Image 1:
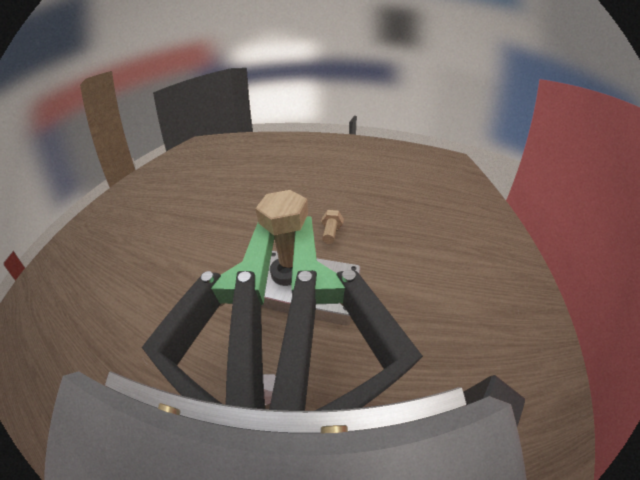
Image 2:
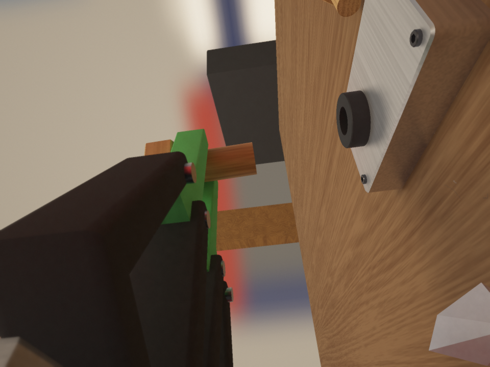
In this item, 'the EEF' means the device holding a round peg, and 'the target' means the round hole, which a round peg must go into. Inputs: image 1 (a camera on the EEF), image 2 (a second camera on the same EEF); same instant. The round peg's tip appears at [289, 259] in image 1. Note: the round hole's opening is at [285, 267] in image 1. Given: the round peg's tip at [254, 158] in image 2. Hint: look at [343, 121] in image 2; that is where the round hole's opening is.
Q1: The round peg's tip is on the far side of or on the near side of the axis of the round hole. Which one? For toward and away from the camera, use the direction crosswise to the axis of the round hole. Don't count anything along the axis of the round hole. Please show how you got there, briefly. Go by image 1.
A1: Image 1: tip at [289, 259], round hole at [285, 267]
Image 2: tip at [254, 158], round hole at [343, 121]
Let g be the gap along the axis, d the offset away from image 1's camera, and s the offset to the right in image 1
s ≈ 3.5 mm
In image 1 it looks 4.0 mm out along the axis: 0.69 g + 0.73 d - 0.01 s = 4.0
In image 2 it looks 31.3 mm out along the axis: 0.96 g + 0.25 d - 0.1 s = 31.3
Solving: g = 41.8 mm, d = -34.0 mm
So: near side
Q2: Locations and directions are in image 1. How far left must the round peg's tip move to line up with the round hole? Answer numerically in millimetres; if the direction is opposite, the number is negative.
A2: 3.5
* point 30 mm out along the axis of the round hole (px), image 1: [280, 237]
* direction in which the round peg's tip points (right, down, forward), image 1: [0.01, 0.73, 0.68]
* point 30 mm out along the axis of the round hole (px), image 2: [277, 129]
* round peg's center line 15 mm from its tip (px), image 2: [213, 164]
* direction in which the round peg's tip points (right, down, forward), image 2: [0.99, -0.15, -0.03]
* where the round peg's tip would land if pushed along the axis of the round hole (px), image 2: [371, 143]
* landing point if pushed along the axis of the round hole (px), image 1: [295, 302]
